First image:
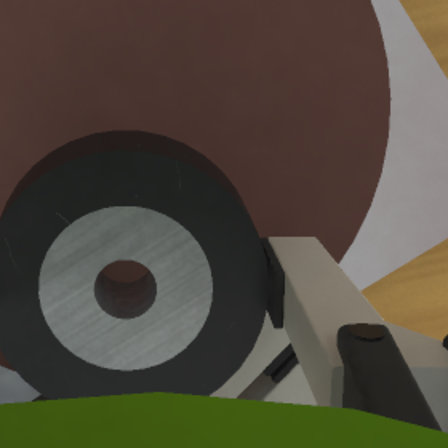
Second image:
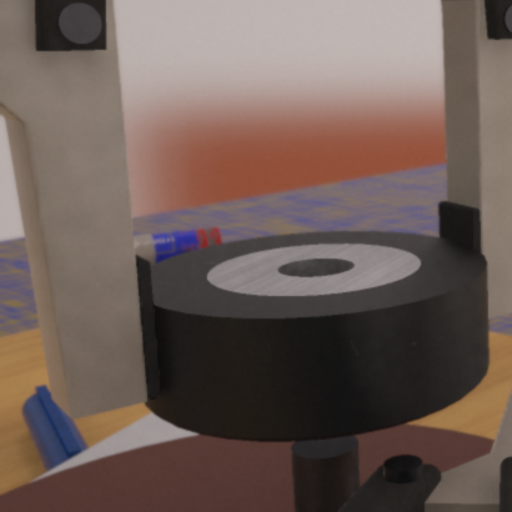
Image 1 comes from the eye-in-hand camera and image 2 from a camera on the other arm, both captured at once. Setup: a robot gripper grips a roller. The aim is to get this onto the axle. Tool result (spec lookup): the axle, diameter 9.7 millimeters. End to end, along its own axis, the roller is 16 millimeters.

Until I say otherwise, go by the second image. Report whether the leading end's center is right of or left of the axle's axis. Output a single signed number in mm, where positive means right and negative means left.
0
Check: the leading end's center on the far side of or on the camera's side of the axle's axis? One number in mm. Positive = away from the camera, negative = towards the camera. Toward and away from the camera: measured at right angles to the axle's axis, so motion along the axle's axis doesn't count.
0
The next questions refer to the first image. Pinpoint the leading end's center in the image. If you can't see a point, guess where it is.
(124, 255)
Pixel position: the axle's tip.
(124, 234)
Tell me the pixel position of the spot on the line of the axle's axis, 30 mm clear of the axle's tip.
(125, 294)
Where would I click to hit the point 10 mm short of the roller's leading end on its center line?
(125, 276)
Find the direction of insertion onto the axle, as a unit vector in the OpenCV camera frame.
[0.02, -0.18, 0.98]
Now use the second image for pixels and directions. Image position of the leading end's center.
(322, 374)
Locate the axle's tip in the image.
(324, 444)
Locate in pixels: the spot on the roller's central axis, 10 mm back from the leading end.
(318, 307)
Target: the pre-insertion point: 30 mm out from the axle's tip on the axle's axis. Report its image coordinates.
(314, 245)
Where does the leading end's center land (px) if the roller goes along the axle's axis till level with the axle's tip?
(325, 445)
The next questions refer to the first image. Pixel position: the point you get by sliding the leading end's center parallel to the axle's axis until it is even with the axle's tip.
(124, 236)
